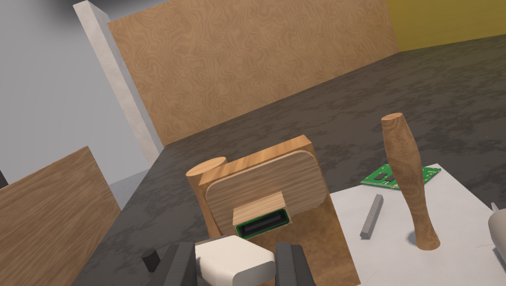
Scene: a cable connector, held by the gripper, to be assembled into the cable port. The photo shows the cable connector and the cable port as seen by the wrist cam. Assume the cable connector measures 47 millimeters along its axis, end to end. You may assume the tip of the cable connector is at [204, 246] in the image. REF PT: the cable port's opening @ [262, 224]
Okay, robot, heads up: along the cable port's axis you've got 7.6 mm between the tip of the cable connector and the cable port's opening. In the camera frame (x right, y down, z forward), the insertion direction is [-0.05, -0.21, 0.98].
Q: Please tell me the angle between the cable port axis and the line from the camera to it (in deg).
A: 27 degrees
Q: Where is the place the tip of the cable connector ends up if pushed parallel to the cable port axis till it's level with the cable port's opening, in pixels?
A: [206, 239]
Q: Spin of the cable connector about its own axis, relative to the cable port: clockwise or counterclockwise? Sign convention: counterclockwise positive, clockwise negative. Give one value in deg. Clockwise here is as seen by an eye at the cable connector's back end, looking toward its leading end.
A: -21
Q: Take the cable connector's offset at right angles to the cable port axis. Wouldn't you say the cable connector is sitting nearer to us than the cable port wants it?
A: No
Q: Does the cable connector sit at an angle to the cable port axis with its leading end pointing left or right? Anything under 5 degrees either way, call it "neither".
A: Left
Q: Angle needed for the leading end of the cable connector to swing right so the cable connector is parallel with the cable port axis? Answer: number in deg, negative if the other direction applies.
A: 32
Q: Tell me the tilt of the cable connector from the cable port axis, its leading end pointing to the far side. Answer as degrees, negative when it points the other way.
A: 14
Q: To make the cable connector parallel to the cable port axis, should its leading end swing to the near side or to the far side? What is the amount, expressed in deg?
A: Near side, 14 degrees
